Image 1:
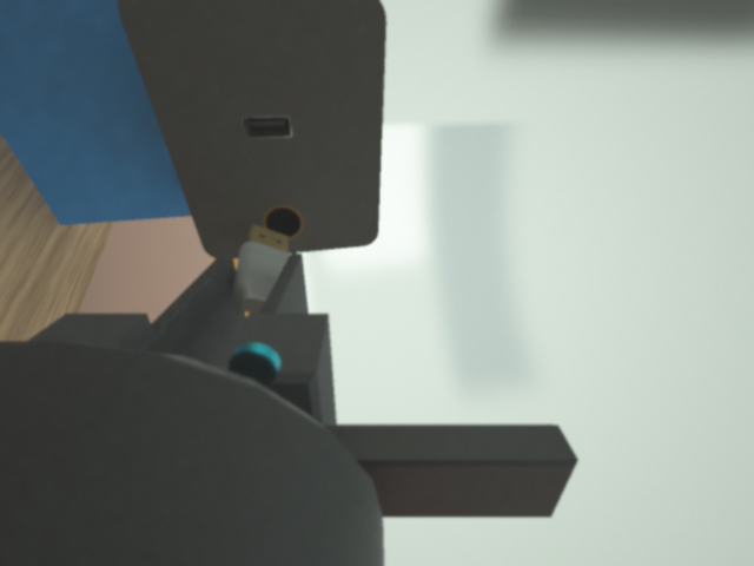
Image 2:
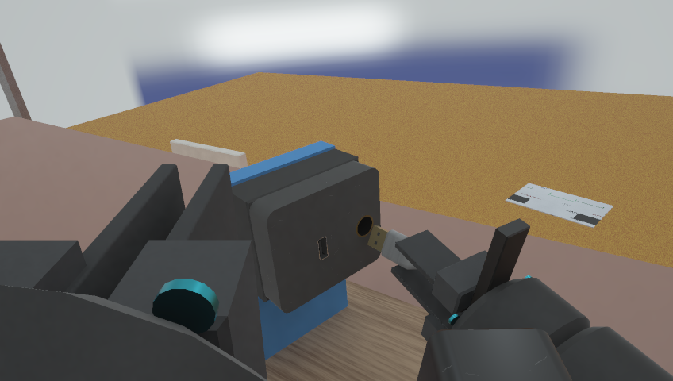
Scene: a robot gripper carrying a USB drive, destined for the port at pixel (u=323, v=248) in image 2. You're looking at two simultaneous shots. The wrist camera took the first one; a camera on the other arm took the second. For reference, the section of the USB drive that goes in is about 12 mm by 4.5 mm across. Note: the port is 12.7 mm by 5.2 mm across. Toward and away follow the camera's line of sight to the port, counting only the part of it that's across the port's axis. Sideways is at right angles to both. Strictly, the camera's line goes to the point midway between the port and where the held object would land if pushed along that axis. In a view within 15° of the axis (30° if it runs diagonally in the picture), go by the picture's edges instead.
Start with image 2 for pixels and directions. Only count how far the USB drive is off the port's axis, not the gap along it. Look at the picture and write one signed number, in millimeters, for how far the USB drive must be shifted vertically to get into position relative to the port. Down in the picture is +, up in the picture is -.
+20.0 mm

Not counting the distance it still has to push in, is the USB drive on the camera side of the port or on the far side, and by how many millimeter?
On the far side, 26.6 mm.

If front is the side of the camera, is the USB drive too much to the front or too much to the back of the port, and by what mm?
Too much to the back, 26.6 mm.

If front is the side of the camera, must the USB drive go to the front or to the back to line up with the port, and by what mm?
To the front, 26.6 mm.

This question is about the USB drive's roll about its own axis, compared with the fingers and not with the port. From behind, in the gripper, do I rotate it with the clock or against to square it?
against

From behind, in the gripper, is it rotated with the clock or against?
with

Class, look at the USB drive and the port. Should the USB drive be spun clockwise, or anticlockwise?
anticlockwise
